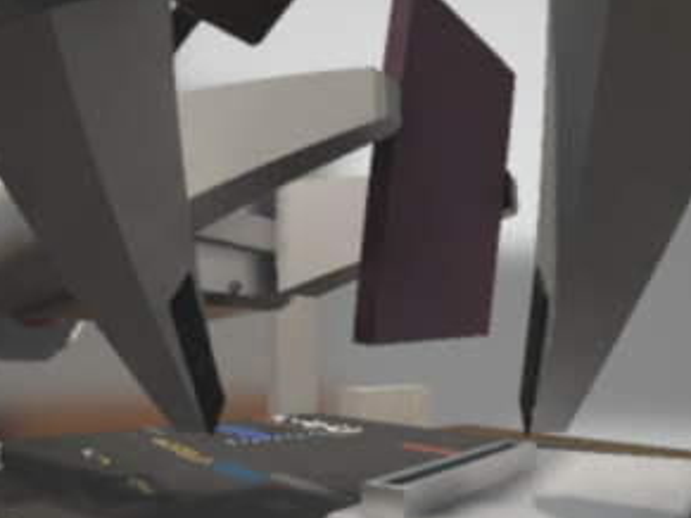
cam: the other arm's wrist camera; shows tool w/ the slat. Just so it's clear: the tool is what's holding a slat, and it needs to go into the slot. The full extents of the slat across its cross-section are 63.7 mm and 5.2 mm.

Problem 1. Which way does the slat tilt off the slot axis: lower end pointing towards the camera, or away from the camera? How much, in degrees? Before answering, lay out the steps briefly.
If it were straight, the slat would be seen about 91° from end-on
It's seen about 85° from end-on
Its tail end leans 91 - 85 = 6° towards the camera, so its lower end points away from the camera
Final answer: away, 6°
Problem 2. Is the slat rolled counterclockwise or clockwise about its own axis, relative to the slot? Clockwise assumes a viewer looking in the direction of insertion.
counterclockwise
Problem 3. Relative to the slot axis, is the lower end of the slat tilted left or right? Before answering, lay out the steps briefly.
Lower end at (432, 338)
50 mm back along its center line: (453, 141)
If it were straight, that would be at (431, 147)
The difference has a component of 22.9 px right
At about 3.95 px/mm, that's 22.9 / 3.95 = 5.8 mm
Its tail end leans asin(5.8 / 50) = 7° that way, so its lower end points left
Final answer: left
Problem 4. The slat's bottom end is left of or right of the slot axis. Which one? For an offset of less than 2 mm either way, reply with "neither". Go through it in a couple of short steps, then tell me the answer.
Lower end at (432, 338), slot at (464, 460)
Gap along the axis ≈ 30.9 mm
Pushed straight in, it lands at (433, 460)
Its miss has a component of 30.5 px left
Scale that way ≈ 3.93 px/mm
Offset = 30.5 / 3.93 = 7.8 mm
Final answer: left
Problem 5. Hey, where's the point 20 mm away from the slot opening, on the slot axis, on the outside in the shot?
(463, 381)
